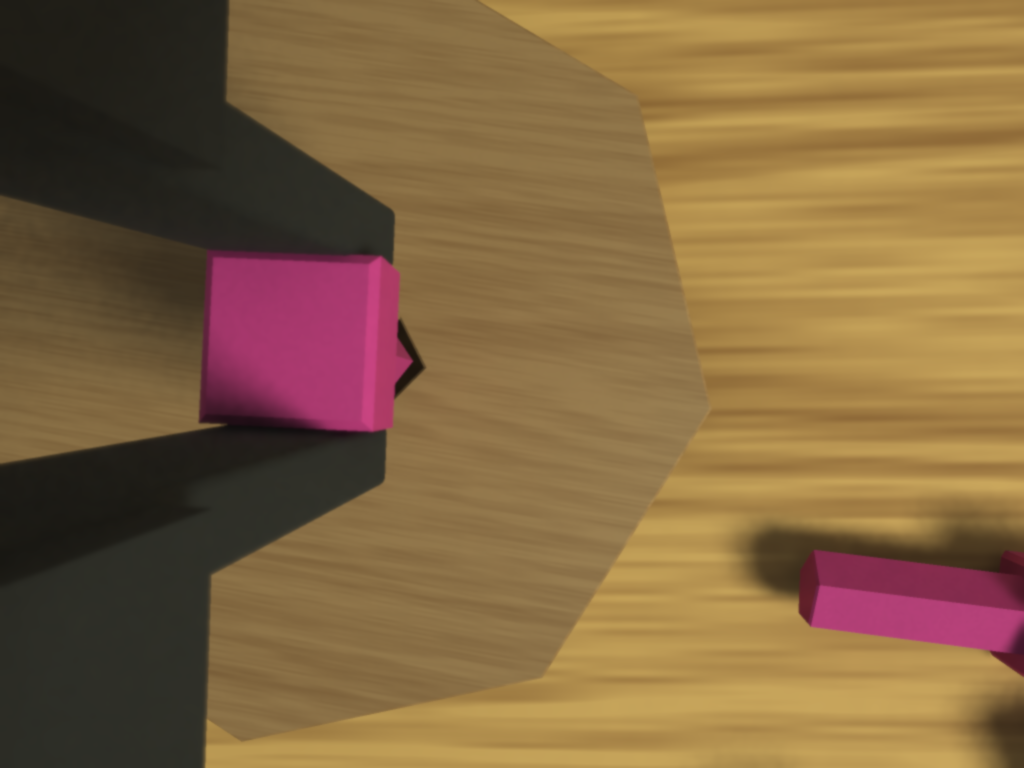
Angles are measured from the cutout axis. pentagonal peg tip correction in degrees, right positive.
3
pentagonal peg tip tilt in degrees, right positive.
-3
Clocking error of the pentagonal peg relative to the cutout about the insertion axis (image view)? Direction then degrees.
CCW 7 deg
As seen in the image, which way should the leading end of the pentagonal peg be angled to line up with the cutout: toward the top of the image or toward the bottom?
top
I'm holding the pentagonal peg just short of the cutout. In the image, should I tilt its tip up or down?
Up
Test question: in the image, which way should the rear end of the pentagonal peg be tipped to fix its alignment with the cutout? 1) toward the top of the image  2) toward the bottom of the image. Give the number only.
2
